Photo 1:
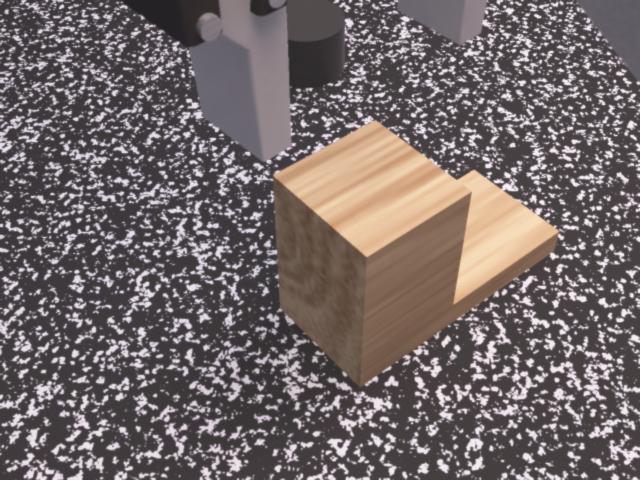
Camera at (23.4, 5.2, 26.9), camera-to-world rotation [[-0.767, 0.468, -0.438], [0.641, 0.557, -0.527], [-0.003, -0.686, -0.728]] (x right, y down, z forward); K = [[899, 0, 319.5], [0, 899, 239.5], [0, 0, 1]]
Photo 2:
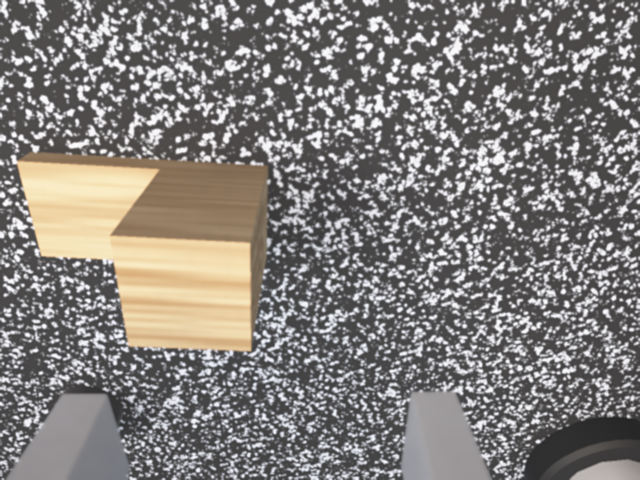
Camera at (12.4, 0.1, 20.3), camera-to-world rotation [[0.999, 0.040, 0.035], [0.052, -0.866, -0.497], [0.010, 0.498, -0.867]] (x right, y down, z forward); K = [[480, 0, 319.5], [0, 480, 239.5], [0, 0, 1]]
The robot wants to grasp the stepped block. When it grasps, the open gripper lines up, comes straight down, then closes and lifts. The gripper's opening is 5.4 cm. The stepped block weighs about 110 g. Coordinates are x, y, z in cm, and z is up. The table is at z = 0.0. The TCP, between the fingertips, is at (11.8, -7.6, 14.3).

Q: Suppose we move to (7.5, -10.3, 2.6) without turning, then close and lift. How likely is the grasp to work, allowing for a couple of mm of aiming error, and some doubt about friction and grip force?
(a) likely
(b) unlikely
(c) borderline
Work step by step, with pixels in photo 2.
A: Open fingertips: (123, 240) and (251, 239)
Their height above the table: 2.6 cm
Way in: a finger hits the stepped block at (235, 275).
Answer: b

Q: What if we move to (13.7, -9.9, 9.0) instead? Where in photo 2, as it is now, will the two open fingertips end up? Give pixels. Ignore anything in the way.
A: (252, 338) and (426, 337)

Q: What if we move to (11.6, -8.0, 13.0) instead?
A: (131, 393) and (380, 391)

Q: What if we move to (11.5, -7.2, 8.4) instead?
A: (176, 250) and (363, 249)

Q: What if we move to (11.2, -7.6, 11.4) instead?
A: (136, 330) and (360, 329)

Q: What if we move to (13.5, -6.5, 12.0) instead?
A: (223, 311) and (468, 310)
